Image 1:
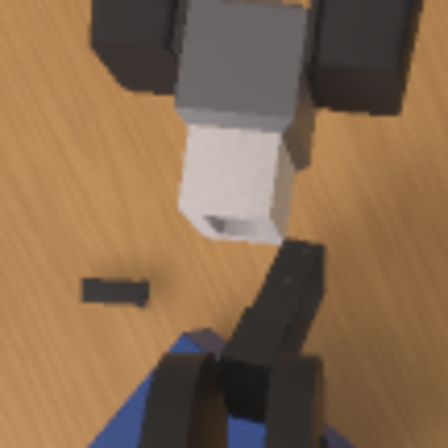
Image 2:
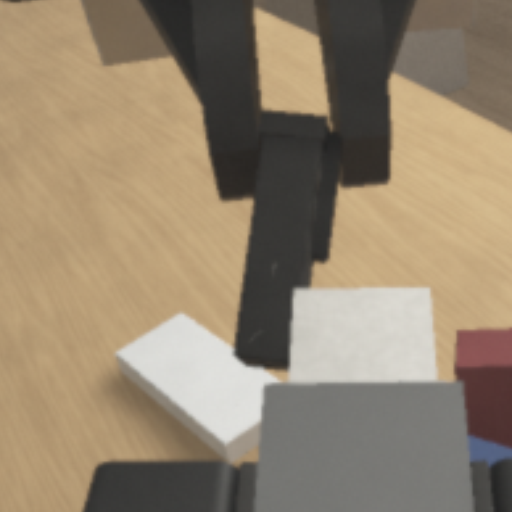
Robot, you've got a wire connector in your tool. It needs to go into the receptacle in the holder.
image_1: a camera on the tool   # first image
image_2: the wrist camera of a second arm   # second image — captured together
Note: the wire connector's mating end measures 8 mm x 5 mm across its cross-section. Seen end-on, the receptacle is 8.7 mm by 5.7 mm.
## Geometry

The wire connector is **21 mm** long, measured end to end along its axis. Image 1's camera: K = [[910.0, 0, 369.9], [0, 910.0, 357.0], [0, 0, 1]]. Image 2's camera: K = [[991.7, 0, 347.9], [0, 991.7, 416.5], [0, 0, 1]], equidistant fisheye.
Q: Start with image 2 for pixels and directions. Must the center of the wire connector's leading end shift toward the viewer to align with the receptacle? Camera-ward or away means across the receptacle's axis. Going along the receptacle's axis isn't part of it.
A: yes
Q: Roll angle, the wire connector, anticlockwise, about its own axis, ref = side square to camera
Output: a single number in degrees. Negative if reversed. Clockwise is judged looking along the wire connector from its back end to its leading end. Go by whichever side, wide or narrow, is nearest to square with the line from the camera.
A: -7
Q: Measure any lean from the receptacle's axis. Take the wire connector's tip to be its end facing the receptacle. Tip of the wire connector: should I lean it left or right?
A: Right.
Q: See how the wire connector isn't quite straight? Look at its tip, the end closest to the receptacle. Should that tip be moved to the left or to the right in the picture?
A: Right
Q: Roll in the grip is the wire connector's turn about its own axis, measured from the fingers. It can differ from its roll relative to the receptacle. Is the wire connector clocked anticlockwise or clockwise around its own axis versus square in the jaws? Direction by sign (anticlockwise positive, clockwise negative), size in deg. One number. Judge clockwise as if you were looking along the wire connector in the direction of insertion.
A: -2
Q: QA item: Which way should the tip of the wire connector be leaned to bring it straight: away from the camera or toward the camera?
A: The tip should be leaned 37° toward the camera.
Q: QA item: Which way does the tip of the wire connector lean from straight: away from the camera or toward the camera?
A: The tip leans 37° away from the camera.
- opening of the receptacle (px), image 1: (234, 227)
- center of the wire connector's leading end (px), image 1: (305, 265)
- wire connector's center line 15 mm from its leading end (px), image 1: (265, 354)
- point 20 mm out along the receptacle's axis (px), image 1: (211, 402)
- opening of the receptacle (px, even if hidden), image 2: (362, 348)
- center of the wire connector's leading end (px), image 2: (267, 365)
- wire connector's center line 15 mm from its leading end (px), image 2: (290, 192)
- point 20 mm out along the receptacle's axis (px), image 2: (360, 190)
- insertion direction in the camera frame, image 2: [0.00, 0.78, -0.63]
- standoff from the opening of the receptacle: 2.5 mm
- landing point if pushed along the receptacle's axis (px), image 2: (265, 388)
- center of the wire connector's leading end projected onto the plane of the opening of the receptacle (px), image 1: (308, 244)
